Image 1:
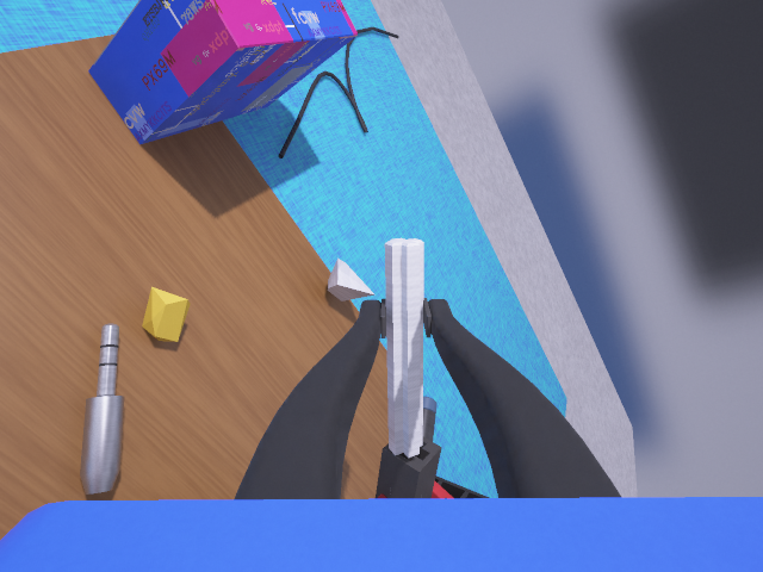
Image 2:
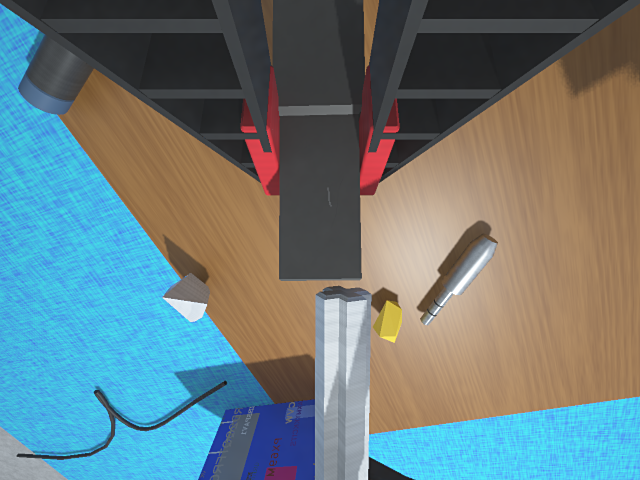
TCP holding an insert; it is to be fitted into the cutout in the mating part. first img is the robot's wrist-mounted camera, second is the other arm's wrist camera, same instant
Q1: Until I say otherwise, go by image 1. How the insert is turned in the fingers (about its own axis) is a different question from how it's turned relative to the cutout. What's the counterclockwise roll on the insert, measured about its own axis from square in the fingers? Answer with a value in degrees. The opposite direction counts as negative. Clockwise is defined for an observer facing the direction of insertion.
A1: 28
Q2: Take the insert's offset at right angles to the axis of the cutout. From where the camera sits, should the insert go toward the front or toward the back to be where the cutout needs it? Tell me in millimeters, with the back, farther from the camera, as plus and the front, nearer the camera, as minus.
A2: +4.7 mm
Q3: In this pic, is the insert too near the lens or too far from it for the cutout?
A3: Too near
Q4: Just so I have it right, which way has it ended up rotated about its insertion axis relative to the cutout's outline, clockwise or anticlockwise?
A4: Clockwise
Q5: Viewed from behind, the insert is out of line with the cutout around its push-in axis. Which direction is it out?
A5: Clockwise
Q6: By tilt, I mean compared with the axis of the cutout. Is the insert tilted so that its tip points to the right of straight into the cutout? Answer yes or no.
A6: yes
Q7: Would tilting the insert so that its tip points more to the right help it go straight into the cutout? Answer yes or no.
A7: no
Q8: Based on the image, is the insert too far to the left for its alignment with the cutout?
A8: Yes
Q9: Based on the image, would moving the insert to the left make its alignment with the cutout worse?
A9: Yes
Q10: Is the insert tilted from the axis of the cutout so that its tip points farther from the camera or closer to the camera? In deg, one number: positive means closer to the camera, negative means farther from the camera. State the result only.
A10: 5
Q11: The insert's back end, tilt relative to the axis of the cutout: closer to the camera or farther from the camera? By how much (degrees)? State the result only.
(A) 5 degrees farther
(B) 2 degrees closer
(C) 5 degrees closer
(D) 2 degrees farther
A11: A
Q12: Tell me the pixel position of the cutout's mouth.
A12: [412, 447]
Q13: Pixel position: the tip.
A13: [405, 448]
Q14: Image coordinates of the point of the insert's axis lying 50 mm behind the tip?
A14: [404, 333]
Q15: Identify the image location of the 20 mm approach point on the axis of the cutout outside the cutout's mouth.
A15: [419, 408]
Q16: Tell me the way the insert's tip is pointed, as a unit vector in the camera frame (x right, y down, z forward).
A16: [0.02, 0.96, 0.27]
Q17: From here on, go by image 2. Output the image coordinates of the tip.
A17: [343, 291]
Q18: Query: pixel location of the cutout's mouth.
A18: [321, 279]
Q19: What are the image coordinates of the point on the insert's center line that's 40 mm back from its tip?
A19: [341, 443]
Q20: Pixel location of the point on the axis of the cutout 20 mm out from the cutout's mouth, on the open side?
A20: [322, 363]
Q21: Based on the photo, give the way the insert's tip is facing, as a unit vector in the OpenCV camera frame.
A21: [0.00, -1.00, -0.08]
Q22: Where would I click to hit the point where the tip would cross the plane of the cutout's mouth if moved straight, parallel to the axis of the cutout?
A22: [343, 279]
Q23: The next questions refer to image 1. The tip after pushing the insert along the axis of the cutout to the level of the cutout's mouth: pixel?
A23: [404, 454]
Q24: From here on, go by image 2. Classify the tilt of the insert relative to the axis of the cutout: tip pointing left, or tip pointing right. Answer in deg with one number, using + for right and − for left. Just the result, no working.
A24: 1
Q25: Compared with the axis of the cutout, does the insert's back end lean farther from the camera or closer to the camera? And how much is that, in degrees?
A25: farther, 10 degrees
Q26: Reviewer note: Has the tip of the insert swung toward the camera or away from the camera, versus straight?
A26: The tip has swung 10° toward the camera.
